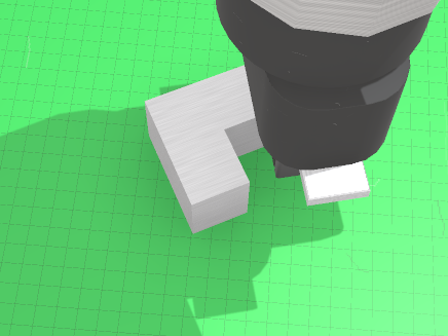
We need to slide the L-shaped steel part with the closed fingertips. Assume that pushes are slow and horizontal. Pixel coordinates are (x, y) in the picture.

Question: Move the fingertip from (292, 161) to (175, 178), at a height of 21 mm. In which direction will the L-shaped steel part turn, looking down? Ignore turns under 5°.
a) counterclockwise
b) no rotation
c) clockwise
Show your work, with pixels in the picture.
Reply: In the picture, it goes mostly left.
The center of mass is at (229, 130). Projected to the push's height, it's at (230, 126).
The push's line passes below the center of mass.
Pushing left, below the center of mass, turns it clockwise.
Answer: c
